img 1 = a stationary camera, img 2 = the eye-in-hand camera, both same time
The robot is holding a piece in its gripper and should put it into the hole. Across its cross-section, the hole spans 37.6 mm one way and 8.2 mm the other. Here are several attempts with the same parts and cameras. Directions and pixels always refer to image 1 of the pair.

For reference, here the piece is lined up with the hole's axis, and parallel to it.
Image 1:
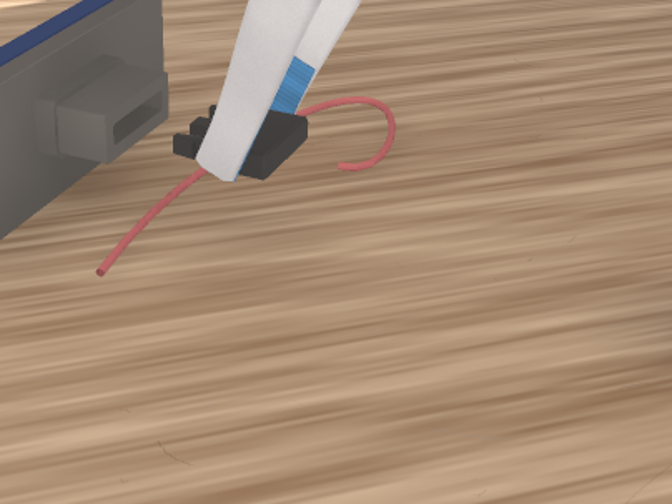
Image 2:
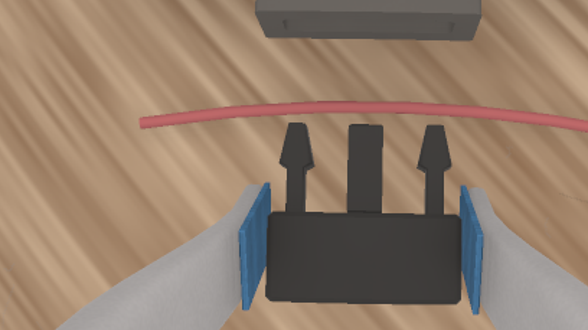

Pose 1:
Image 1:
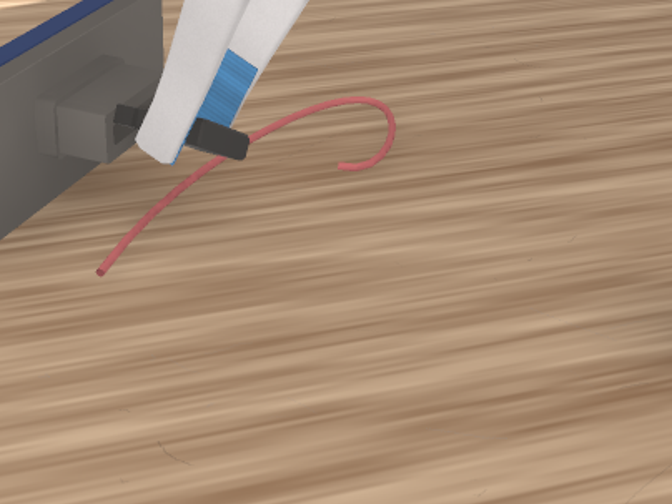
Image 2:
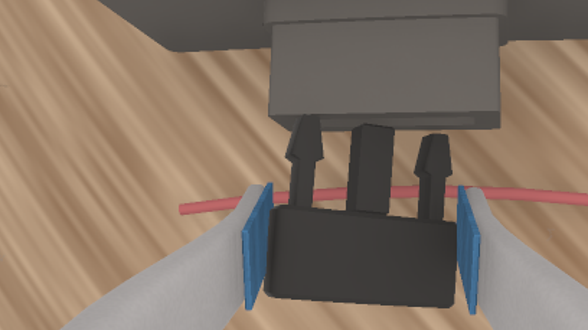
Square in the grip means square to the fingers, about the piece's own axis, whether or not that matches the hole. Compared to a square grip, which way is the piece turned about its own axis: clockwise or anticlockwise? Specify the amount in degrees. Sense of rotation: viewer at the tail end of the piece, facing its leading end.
20.7° clockwise
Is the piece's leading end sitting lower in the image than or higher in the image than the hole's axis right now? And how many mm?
1.3 mm lower
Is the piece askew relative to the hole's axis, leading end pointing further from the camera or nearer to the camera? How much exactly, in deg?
3.0° further
